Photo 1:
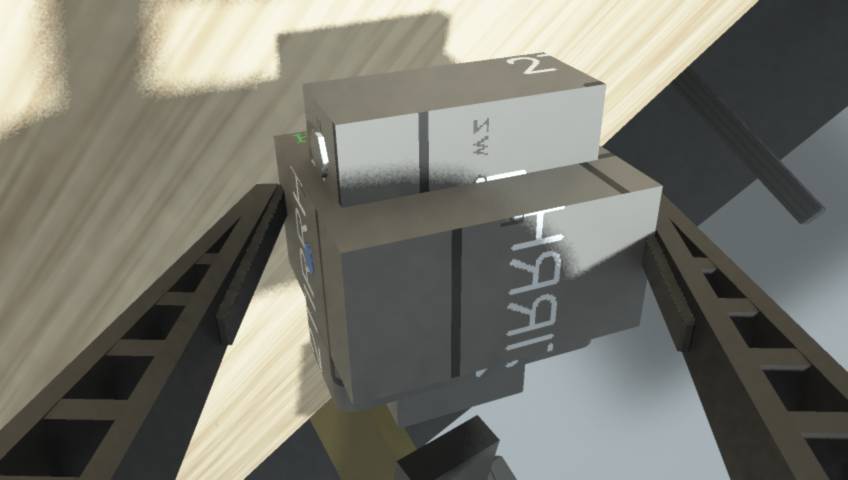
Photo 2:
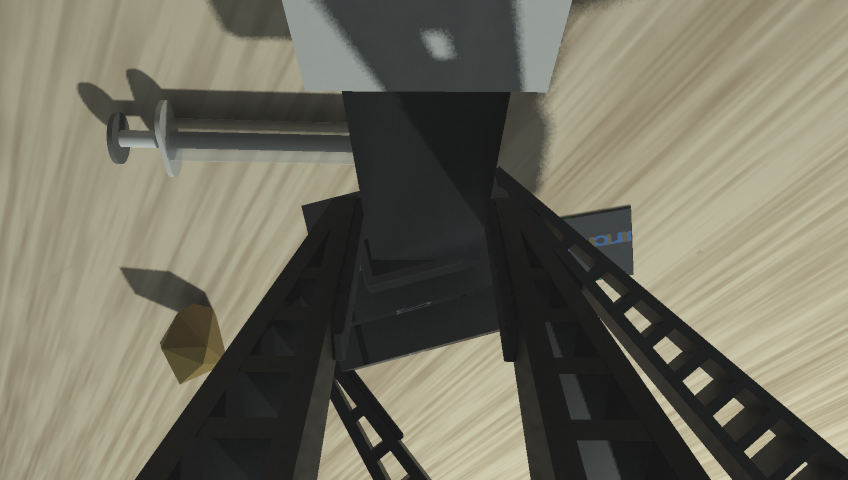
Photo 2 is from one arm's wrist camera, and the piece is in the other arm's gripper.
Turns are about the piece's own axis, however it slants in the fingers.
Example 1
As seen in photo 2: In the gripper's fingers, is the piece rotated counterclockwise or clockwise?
Clockwise
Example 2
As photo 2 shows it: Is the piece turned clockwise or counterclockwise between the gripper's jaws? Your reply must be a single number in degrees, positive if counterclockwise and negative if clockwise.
-23.8
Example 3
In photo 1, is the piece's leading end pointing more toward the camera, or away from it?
Away
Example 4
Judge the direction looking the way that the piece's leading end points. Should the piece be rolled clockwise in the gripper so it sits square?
Yes
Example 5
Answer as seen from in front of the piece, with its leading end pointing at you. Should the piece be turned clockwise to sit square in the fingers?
No
